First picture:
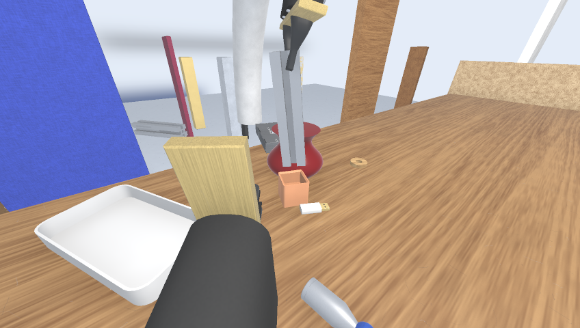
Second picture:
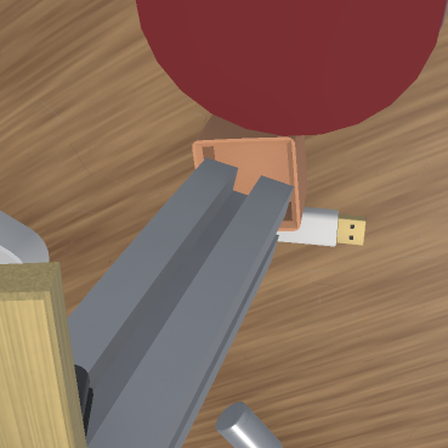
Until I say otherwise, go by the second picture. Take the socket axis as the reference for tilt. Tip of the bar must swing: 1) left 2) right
1
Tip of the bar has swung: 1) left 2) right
2
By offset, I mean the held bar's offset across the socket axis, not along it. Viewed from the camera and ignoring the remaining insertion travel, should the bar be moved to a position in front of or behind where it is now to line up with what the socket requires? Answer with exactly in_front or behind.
behind
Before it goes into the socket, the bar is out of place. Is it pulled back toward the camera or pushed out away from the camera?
Pulled back
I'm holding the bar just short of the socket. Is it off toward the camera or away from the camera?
It's off toward the camera.
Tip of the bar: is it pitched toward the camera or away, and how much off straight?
Toward, 2°
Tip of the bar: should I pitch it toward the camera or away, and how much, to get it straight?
Away, 2°
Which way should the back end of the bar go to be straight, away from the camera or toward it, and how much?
Toward the camera, 2 degrees.
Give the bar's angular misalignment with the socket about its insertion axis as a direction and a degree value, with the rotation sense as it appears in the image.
clockwise 19 deg
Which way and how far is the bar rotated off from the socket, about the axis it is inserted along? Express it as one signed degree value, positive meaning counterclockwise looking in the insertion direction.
-19°
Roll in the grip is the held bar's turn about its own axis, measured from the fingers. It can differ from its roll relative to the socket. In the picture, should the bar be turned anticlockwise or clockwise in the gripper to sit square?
anticlockwise
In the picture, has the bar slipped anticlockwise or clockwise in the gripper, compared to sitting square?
clockwise
